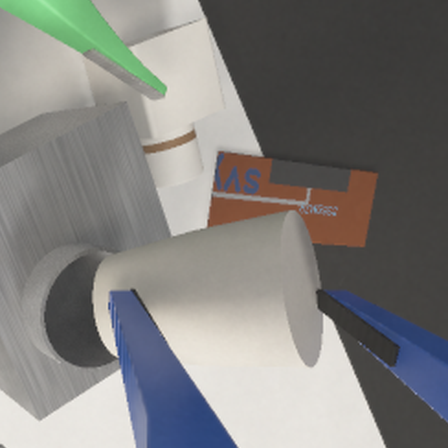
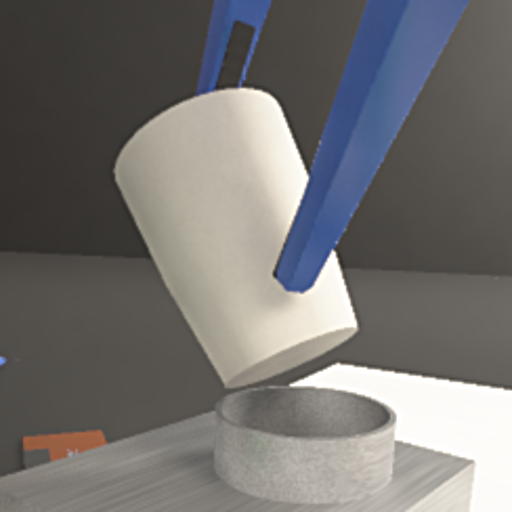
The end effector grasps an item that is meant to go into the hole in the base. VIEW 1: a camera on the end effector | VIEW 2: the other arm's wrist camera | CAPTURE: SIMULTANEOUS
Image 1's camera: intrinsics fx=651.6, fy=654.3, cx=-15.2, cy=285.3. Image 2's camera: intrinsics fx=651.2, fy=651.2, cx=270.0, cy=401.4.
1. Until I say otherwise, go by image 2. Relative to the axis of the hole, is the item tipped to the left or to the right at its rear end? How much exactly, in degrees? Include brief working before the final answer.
Leading end at (291, 358)
30 mm back along its center line: (229, 216)
If it were straight, that would be at (298, 190)
The difference has a component of 72.4 px to the left
At about 5.46 px/mm, that's 72.4 / 5.46 = 13.3 mm
Its rear end leans asin(13.3 / 30) = 26° that way, so its leading end points to the right
Answer: 26 degrees left
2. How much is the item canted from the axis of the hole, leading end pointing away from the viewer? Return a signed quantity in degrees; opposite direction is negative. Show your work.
If it were straight, the item would be seen about 77° from end-on
It's seen about 98° from end-on
Its rear end leans 98 - 77 = 21° away from the viewer, so its leading end points toward the viewer
Answer: -21
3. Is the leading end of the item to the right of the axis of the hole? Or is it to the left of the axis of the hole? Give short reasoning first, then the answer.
Leading end at (291, 358), hole at (305, 409)
Gap along the axis ≈ 10.4 mm
Pushed straight in, it lands at (289, 411)
Its miss has a component of 15.7 px to the left
Scale that way ≈ 5.19 px/mm
Offset = 15.7 / 5.19 = 3.0 mm
Answer: Left
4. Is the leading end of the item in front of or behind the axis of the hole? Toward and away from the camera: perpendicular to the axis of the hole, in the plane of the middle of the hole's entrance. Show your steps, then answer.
Image 2: leading end at (291, 358), hole at (305, 409)
Image 1: leading end at (118, 306), hole at (97, 310)
Let g be the gap along the axis, d the offset away from image 2's camera, and s the offset to the right in image 2
s ≈ -3.0 mm
In image 2 it looks 9.4 mm out along the axis: 0.96 g + 0.29 d = 9.4
In image 1 it looks 4.7 mm out along the axis: 0.56 g + 0.82 d - 0.09 s = 4.7
Solving: g = 10.3 mm, d = -1.6 mm
Answer: In front
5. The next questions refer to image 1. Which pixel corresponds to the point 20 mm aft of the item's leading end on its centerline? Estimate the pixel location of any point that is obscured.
(193, 298)
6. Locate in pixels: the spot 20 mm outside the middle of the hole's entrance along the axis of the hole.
(139, 327)
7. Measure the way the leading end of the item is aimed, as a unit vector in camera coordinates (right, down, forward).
[-0.78, 0.11, 0.62]
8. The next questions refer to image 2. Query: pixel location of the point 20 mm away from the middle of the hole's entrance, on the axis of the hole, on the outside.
(310, 306)
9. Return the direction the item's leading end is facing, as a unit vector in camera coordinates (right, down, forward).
[0.40, 0.91, -0.09]
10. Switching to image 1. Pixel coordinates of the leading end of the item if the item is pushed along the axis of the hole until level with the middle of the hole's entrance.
(97, 298)
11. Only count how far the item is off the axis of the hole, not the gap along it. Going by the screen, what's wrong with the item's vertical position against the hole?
It's high
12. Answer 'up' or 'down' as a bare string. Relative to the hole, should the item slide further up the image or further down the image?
down
